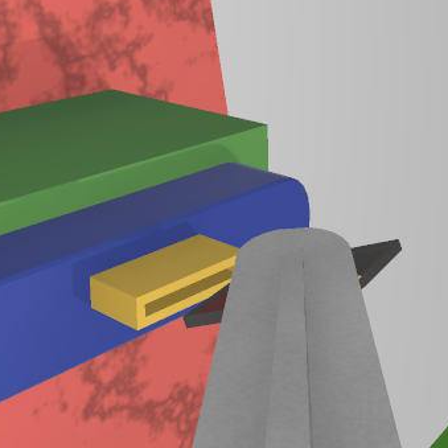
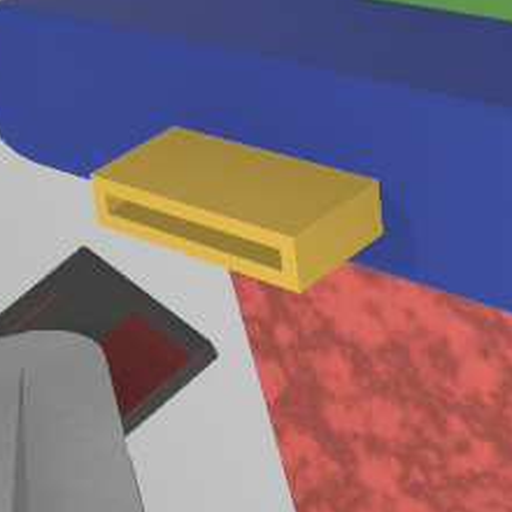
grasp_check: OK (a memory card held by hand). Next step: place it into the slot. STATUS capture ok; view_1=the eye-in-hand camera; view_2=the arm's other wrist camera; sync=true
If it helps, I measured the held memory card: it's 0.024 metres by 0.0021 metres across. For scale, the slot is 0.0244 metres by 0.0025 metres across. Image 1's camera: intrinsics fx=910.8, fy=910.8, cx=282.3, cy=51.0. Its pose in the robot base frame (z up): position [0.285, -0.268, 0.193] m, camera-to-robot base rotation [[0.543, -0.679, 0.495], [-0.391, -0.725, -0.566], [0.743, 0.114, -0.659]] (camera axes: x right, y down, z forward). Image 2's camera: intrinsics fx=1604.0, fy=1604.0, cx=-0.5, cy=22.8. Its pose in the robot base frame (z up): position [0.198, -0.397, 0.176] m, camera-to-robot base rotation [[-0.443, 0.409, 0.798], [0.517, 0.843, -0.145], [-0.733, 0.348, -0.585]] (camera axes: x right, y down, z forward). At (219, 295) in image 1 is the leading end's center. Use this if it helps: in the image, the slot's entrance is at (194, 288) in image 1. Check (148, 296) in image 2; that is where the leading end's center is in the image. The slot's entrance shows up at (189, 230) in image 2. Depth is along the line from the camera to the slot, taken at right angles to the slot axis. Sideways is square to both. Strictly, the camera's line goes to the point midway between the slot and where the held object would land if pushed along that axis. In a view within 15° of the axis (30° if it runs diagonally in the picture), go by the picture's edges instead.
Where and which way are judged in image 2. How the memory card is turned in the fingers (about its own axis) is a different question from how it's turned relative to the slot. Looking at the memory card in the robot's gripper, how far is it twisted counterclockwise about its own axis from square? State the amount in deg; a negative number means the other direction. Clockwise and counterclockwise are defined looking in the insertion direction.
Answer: -8
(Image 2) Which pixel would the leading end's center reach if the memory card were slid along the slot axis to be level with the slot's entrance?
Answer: (209, 255)
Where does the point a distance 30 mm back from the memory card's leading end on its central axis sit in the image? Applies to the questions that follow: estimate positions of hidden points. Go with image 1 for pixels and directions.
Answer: (365, 270)
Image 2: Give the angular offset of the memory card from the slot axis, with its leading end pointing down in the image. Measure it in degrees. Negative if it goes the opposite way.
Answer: -7
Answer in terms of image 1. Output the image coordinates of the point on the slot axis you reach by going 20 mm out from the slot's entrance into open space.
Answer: (272, 320)
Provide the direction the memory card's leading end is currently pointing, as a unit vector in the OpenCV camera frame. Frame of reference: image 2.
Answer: [0.77, -0.59, 0.23]
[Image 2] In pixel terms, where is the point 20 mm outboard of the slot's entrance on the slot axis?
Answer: (51, 318)
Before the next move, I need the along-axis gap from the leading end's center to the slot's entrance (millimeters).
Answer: 9.4 mm
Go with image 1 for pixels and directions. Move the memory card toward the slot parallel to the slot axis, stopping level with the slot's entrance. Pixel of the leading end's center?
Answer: (184, 281)
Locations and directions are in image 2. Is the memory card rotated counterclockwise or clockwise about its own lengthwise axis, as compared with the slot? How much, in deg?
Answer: Counterclockwise, 1°
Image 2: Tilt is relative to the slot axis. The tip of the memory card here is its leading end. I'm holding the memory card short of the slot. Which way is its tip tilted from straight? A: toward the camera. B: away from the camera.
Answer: A
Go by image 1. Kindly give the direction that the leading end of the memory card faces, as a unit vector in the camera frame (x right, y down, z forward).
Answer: [-0.84, 0.27, 0.47]
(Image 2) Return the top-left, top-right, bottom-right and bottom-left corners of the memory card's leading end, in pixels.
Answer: (84, 244), (211, 340), (219, 355), (92, 258)
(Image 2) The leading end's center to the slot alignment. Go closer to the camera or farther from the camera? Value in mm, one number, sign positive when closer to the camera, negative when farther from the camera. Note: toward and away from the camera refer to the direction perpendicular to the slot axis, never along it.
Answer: -0.6
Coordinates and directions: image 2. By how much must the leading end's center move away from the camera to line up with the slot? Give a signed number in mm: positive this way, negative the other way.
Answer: 0.6
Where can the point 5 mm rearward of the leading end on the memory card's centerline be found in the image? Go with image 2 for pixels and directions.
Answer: (110, 328)
